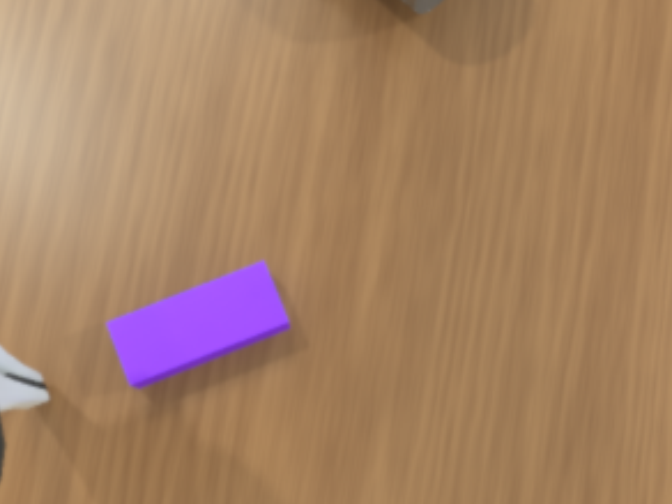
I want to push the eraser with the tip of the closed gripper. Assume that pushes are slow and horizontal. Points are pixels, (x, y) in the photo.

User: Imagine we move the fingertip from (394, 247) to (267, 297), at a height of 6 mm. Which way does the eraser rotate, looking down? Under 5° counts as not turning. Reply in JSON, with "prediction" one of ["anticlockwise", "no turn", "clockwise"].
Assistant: {"prediction": "no turn"}
